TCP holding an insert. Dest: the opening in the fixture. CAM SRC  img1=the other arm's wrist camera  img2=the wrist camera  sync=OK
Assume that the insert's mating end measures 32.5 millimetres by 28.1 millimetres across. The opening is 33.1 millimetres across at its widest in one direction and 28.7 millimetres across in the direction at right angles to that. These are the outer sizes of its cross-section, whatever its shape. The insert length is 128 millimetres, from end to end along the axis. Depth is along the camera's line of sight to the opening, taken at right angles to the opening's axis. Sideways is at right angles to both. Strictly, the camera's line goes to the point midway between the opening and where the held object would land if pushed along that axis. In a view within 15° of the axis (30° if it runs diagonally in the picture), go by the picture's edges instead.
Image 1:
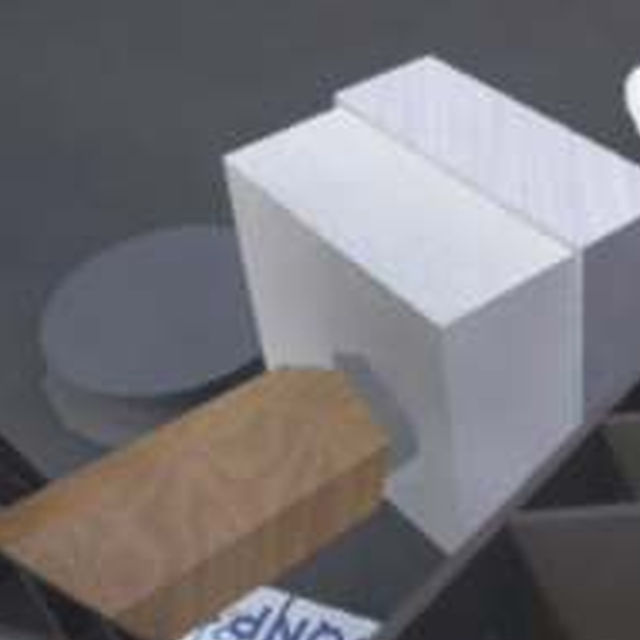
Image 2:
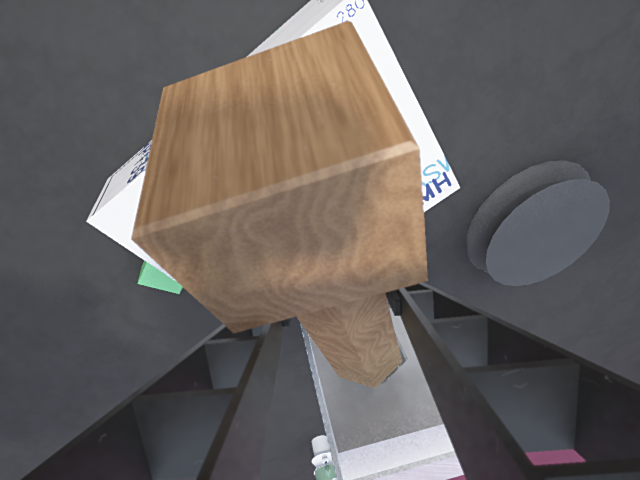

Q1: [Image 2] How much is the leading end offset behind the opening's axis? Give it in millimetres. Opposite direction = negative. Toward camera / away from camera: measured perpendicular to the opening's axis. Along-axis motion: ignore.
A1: -8.5
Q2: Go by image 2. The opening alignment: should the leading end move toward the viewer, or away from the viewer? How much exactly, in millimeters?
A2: 8.5 mm away
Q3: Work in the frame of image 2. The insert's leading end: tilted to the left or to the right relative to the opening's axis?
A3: Right
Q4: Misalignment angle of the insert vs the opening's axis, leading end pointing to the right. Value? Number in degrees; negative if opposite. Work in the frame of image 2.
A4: 8
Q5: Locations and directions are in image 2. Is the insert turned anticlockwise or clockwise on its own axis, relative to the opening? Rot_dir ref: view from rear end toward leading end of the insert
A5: Clockwise
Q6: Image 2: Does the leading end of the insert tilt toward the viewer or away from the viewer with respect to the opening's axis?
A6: Away
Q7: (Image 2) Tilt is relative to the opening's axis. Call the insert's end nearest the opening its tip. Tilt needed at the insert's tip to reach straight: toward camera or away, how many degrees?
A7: Toward, 15°
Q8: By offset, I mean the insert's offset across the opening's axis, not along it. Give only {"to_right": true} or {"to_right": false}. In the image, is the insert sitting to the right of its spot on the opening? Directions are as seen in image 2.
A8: {"to_right": false}
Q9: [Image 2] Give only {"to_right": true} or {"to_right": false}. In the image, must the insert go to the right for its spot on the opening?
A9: {"to_right": true}
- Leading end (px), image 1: (335, 432)
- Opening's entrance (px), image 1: (374, 421)
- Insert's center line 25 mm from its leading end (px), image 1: (237, 490)
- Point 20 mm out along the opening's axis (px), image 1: (291, 469)
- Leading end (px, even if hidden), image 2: (366, 352)
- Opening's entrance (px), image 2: (370, 351)
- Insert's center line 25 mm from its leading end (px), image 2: (356, 330)
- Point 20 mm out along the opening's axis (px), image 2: (369, 325)
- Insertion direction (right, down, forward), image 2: [0.12, 0.78, 0.62]
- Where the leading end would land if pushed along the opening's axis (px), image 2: (367, 367)
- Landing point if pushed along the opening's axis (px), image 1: (382, 404)
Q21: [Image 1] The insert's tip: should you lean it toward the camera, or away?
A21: toward
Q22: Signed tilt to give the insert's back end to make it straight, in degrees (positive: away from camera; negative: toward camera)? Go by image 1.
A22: +17°
